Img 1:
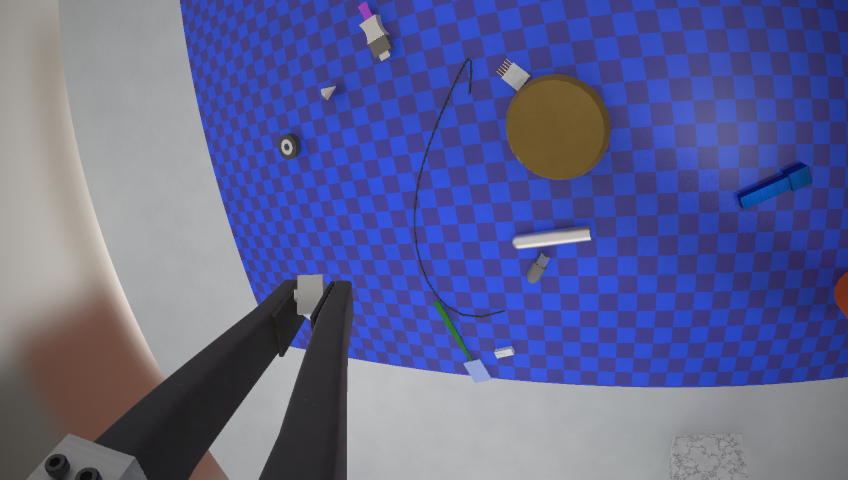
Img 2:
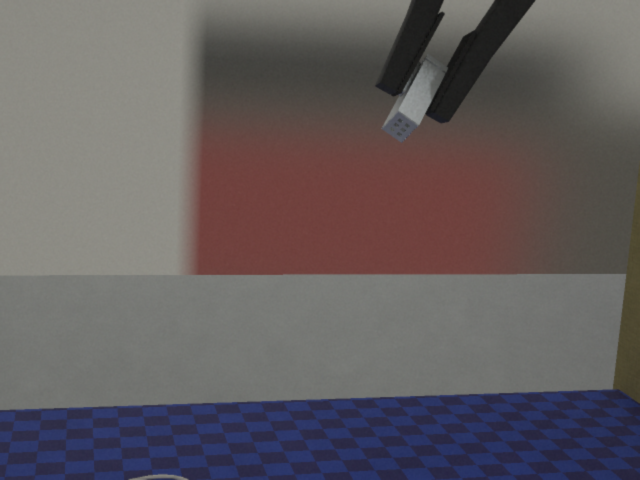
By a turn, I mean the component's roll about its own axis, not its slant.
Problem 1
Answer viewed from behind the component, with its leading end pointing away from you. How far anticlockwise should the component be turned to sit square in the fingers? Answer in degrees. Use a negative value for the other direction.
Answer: -4
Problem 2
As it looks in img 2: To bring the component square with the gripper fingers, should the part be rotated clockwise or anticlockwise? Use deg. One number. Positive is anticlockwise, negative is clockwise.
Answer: 4
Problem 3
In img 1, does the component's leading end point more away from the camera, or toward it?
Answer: away
